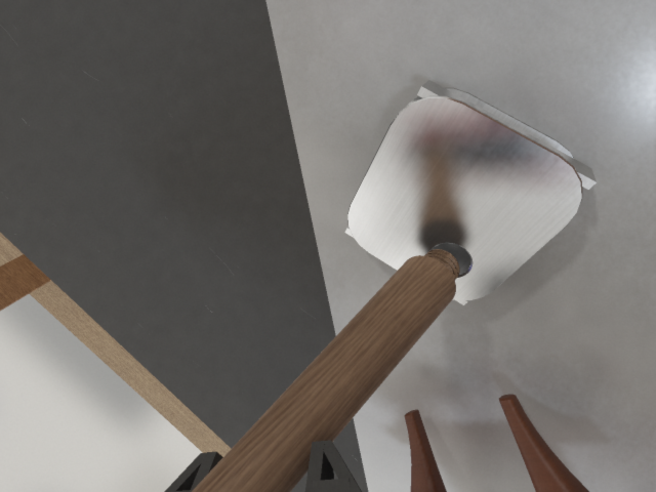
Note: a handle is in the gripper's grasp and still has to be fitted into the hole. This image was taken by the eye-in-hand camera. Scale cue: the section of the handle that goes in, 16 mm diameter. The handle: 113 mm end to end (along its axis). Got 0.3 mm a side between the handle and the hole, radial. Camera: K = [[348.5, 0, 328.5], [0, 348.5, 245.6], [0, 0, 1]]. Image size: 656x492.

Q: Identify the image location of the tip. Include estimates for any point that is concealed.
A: [441, 265]
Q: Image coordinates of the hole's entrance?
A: [449, 260]
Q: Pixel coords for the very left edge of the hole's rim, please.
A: [429, 255]
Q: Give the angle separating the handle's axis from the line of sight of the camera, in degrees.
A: 37.5°
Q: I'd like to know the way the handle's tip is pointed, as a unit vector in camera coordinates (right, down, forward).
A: [0.62, -0.43, 0.66]
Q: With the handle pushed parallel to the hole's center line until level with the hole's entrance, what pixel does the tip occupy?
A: [442, 261]
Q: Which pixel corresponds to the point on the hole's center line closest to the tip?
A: [448, 264]
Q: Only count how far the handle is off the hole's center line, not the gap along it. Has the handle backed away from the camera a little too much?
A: Yes
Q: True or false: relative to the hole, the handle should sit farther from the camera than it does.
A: False
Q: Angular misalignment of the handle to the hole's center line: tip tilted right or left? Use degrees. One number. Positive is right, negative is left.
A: 13.5
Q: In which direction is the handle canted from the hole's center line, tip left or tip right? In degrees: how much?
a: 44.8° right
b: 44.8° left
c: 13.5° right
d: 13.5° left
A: c
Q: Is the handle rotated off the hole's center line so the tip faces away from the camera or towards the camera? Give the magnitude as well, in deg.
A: Away, 1.9°
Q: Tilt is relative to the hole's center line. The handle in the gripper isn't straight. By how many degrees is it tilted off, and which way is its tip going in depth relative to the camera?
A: 1.9°, tip away from the camera
